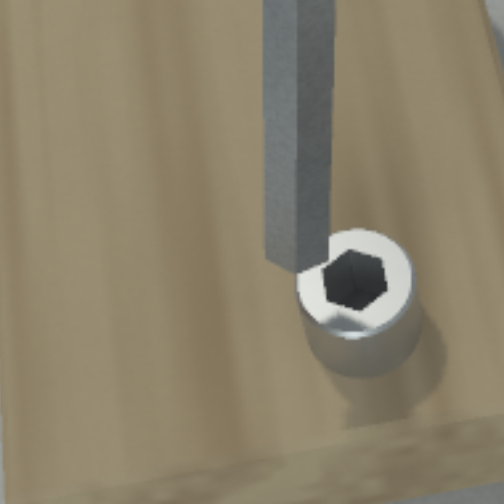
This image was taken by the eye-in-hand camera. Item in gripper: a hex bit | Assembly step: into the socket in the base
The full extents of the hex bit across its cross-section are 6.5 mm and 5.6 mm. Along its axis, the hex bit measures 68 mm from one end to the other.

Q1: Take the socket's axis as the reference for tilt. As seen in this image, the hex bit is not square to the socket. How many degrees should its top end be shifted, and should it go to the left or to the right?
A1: 9 degrees, to the left
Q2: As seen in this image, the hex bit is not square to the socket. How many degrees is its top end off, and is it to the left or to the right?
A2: 9 degrees, to the right
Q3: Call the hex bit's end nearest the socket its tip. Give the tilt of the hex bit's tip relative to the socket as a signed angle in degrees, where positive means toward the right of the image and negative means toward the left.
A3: -9°
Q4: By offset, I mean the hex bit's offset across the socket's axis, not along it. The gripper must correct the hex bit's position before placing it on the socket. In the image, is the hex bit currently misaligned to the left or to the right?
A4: To the left
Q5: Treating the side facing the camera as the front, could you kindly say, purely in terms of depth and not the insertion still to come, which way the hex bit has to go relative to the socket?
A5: Toward the back
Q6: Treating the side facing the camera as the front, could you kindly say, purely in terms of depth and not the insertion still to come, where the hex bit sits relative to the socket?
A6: In front of it
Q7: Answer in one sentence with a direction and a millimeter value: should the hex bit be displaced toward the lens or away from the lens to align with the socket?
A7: It should be displaced 1.2 mm away from the lens.
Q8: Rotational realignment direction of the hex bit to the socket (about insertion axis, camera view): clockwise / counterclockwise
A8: counterclockwise
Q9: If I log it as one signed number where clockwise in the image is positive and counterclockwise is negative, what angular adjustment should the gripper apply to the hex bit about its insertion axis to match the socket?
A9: -11°
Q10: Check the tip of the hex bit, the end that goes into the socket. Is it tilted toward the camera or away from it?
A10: Toward the camera
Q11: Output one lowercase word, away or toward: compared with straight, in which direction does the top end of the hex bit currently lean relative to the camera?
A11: away
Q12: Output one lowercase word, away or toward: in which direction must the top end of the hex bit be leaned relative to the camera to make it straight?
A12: toward
